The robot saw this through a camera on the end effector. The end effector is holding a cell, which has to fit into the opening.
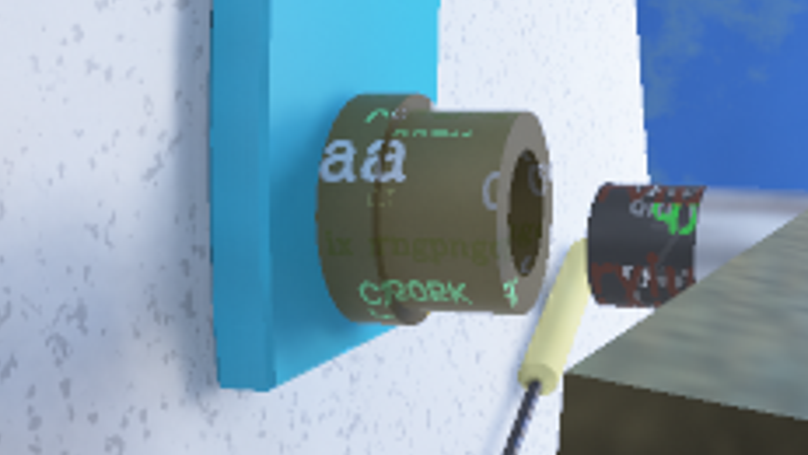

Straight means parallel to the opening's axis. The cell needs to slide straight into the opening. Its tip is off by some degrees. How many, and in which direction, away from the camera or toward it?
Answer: 3 degrees, away from the camera.

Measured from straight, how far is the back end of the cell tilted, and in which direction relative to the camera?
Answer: 3°, toward the camera

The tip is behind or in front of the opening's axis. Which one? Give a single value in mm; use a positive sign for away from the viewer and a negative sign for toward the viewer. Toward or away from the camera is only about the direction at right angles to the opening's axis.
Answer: -7.3

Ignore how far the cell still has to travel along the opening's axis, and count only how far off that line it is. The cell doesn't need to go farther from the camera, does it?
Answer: Yes, it does.

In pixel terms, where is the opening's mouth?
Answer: (526, 213)

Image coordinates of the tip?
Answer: (600, 244)

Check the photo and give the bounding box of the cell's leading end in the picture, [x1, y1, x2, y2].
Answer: [583, 182, 616, 305]

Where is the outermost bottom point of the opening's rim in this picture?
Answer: (524, 277)

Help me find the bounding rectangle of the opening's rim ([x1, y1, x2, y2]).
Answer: [508, 148, 543, 277]

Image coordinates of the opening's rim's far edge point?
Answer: (543, 214)

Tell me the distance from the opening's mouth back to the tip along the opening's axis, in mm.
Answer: 11.2

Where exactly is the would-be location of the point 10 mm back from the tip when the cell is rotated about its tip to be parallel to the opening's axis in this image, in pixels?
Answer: (685, 246)

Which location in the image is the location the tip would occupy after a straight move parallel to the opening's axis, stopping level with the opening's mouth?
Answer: (508, 241)
